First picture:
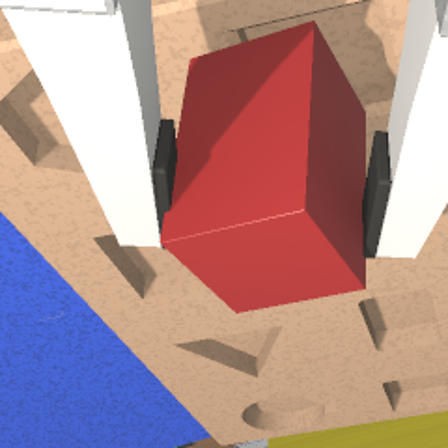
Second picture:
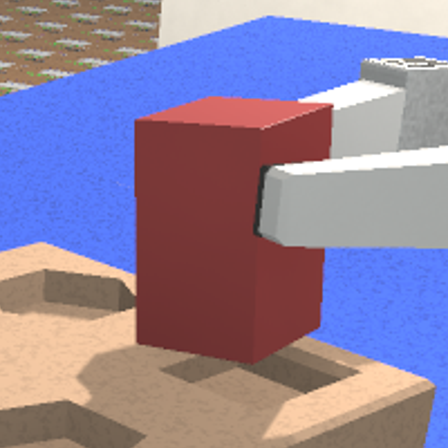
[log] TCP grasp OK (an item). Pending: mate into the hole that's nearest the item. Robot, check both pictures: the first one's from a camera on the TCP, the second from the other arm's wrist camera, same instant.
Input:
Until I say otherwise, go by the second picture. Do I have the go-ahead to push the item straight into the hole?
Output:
Not yet. Swing the item's tail end 5.1° right and 2.4° closer to the camera, pivoting on its tip. Twist it 10.0° clockwise, as seen from its tail end. Move the item 5 mm right and 7 mm closer to the camera. Then guide it straight in.

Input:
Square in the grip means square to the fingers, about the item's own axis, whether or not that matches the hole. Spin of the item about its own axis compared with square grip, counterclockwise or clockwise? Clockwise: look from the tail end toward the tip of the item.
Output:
counterclockwise

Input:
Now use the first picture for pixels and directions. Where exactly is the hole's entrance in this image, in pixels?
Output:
(320, 73)

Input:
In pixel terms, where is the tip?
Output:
(280, 85)

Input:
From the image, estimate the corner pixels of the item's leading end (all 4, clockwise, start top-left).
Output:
(189, 58), (314, 19), (365, 110), (252, 140)

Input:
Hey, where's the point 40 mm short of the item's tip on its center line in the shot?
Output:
(267, 253)

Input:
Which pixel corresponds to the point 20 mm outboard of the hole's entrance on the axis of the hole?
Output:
(326, 146)

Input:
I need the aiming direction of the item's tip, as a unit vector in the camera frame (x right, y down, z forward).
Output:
[0.02, -0.84, 0.55]

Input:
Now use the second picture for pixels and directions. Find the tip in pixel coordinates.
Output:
(228, 335)

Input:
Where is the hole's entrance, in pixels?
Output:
(249, 366)

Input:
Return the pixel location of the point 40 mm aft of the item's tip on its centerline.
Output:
(233, 127)

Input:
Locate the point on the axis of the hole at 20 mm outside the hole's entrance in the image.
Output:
(262, 266)

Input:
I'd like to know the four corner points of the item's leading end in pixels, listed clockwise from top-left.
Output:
(135, 344), (206, 309), (320, 327), (253, 365)

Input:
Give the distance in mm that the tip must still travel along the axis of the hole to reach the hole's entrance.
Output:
3 mm

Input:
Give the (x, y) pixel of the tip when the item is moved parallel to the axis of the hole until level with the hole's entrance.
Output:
(226, 352)

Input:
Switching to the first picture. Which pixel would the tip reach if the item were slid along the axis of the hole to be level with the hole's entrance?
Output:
(280, 73)

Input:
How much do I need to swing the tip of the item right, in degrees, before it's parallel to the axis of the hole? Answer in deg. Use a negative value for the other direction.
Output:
-5.1

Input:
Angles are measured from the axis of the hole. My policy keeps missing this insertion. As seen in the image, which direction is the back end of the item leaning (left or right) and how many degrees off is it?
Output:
Left, 5.1 degrees
